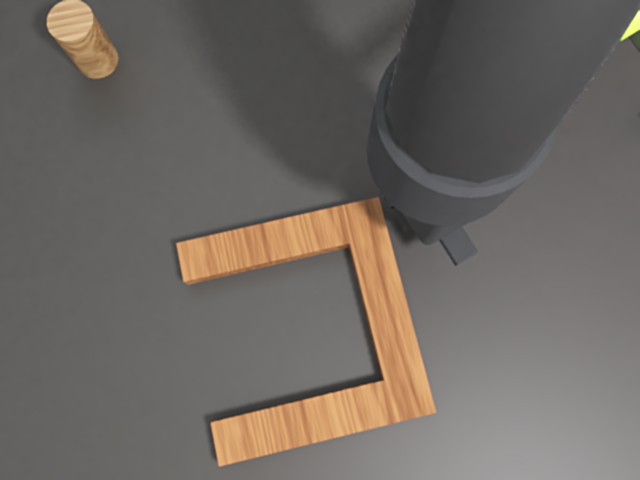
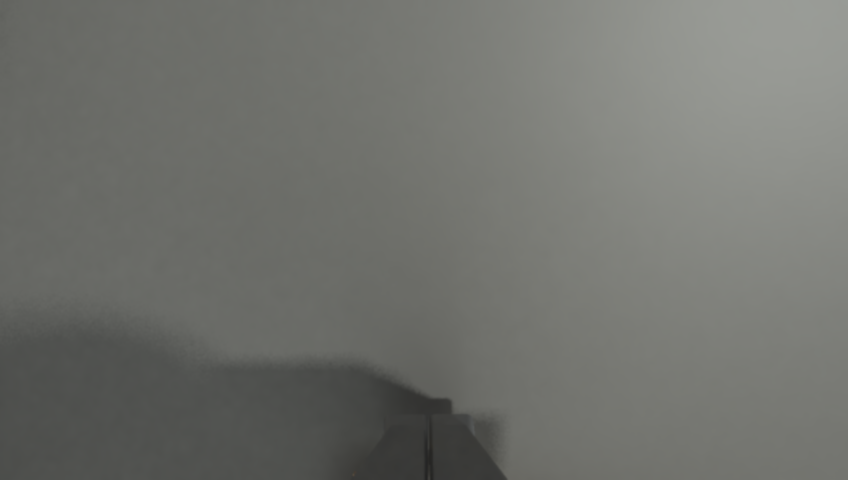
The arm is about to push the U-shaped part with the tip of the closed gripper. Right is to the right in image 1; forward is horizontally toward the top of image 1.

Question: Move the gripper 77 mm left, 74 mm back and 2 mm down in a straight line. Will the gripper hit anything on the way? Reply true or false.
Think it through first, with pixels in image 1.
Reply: Path of the gripper's tip: (410, 212) to (288, 328)
Height above the table: 7 mm to 5 mm
After 9 mm, a finger hits the U-shaped part at (382, 213).
Answer: true
